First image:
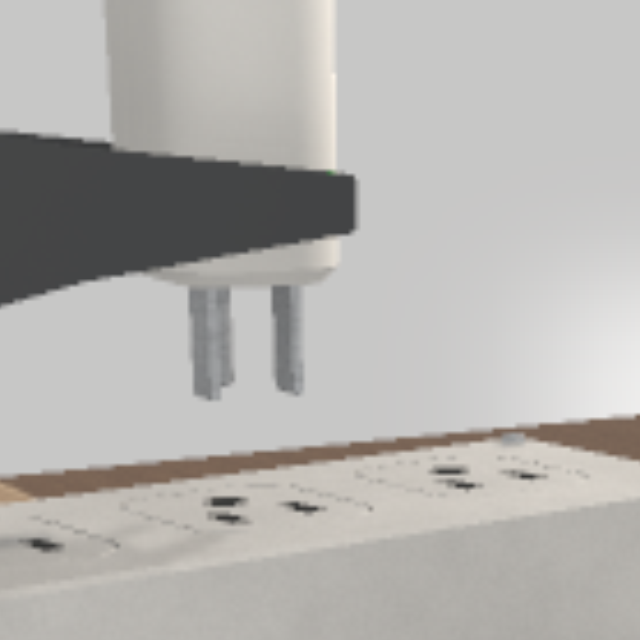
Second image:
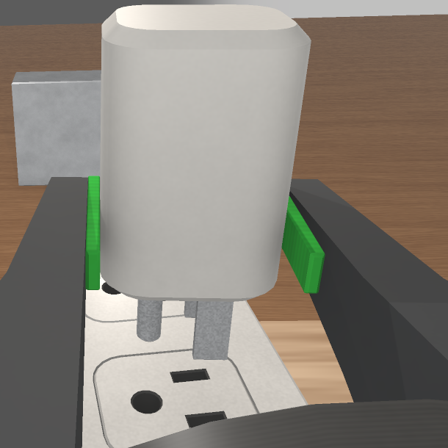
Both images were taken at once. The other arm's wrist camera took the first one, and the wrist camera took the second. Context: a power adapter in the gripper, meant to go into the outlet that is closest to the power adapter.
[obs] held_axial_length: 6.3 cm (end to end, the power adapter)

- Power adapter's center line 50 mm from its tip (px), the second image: x=195, y=93
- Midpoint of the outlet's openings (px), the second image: x=174, y=398
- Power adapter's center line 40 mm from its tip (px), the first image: x=221, y=96
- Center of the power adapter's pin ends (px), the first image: x=234, y=390
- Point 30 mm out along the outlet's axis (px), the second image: x=179, y=278
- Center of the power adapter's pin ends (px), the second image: x=178, y=336
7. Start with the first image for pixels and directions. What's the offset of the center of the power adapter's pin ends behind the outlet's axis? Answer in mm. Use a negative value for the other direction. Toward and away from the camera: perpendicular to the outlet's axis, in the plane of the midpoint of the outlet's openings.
-0.5
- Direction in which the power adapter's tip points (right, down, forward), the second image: [0.01, 0.91, 0.40]
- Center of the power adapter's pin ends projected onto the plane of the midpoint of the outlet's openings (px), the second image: x=175, y=402
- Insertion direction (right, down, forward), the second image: [0.03, 0.91, 0.40]
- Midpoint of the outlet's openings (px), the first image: x=246, y=507
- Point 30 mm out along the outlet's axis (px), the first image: x=235, y=298
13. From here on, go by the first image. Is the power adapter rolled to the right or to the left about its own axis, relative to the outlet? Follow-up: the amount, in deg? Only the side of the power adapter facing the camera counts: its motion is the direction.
Left, 8°
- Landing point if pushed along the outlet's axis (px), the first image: x=240, y=508
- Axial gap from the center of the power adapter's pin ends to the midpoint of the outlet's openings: 17.2 mm
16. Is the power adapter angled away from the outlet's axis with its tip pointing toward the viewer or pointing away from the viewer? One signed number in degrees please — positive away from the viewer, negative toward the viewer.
1
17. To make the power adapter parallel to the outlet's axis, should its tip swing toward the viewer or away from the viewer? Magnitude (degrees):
Toward, 1°
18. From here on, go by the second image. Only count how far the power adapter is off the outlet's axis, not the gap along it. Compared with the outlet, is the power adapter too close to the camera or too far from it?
Too close
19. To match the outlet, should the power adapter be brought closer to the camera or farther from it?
Farther
